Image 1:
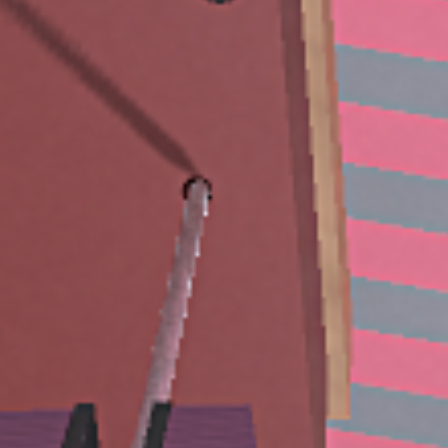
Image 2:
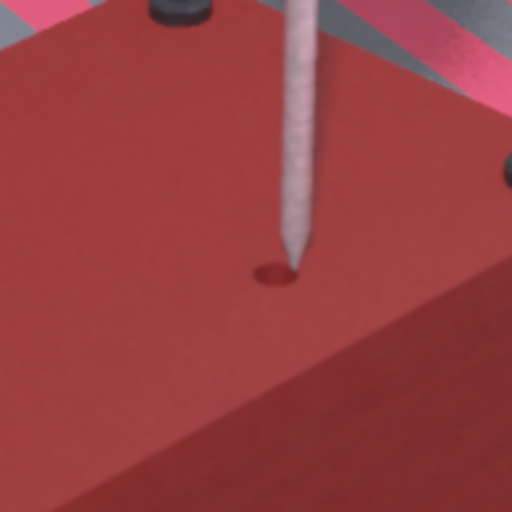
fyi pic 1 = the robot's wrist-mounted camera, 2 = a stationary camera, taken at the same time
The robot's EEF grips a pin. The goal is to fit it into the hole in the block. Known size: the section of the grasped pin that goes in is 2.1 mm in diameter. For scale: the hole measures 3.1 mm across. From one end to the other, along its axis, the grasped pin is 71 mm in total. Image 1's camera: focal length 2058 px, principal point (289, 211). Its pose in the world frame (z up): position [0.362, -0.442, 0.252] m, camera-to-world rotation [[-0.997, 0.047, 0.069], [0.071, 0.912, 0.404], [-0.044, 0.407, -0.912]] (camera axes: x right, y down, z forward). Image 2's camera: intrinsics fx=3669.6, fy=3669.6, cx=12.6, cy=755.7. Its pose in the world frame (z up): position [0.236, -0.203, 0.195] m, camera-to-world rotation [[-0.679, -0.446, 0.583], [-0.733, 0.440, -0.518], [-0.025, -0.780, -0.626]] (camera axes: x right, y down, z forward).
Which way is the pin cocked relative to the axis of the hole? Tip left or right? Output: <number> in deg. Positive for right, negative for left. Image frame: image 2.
0
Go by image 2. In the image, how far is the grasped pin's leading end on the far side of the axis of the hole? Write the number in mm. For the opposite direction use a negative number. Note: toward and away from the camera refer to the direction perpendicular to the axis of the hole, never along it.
+0.6
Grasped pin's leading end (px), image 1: (201, 179)
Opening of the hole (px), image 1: (197, 191)
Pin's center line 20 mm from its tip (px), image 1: (183, 265)
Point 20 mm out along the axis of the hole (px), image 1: (178, 277)
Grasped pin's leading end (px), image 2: (294, 268)
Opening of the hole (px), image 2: (275, 274)
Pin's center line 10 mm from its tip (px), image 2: (297, 139)
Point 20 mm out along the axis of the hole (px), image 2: (281, 10)
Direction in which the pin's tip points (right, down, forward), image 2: [0.02, 0.78, 0.63]
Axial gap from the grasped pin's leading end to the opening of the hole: 0.1 mm
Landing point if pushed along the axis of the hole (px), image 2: (294, 270)
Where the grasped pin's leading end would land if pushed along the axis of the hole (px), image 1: (201, 179)
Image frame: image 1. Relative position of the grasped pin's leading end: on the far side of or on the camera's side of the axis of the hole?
Camera's side
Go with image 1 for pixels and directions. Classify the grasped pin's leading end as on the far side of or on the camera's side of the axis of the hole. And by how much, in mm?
1.4 mm to the camera's side
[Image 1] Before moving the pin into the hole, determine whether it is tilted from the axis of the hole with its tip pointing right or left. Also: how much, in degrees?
0°
